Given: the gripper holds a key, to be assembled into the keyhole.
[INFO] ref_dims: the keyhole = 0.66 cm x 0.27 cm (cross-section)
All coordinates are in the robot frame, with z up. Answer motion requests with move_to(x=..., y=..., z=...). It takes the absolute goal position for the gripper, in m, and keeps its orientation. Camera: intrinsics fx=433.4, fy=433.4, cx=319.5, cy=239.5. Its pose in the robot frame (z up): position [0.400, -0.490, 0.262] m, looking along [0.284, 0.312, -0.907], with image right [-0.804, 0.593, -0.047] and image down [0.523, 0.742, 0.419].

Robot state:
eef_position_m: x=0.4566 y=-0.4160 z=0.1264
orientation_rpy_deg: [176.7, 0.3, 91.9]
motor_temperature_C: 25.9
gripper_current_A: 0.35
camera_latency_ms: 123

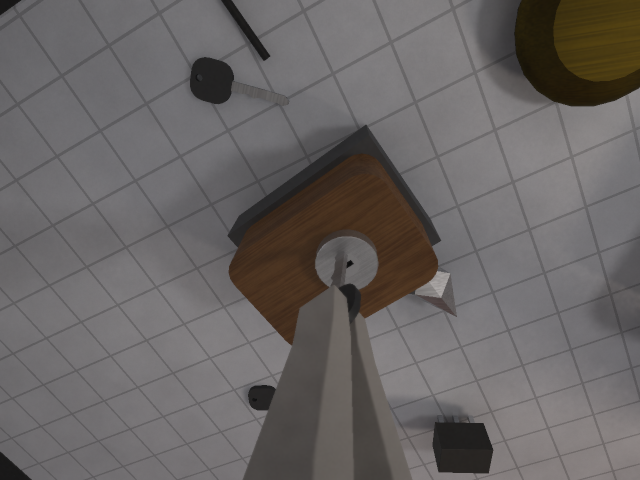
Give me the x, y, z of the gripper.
x=0.4566 y=-0.4160 z=0.1264
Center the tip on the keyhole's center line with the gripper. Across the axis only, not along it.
move_to(x=0.4584, y=-0.4089, z=0.1264)
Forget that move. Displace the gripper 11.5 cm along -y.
move_to(x=0.4566, y=-0.5310, z=0.1264)
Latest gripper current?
0.35 A
